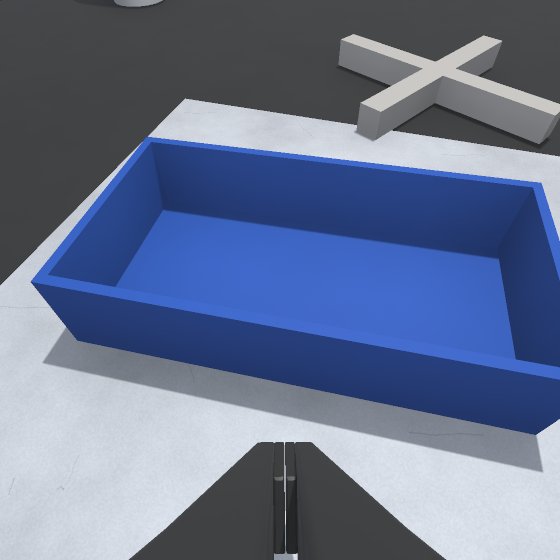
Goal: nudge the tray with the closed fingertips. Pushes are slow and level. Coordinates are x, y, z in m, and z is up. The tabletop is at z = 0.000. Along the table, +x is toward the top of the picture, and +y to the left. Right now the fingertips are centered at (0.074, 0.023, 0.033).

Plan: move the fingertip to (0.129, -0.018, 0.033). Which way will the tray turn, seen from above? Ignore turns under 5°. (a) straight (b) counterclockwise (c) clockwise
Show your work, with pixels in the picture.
The push goes from (284, 472) to (402, 299).
In the picture, it goes mostly up.
The center of mass is at (309, 271). Projected to the push's height, it's at (311, 239).
The push's line passes right of the center of mass.
Pushing up, right of the center of mass, turns it counterclockwise.
Answer: b

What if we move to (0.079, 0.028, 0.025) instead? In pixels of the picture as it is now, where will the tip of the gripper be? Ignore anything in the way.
(263, 459)

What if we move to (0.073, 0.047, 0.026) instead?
(192, 482)
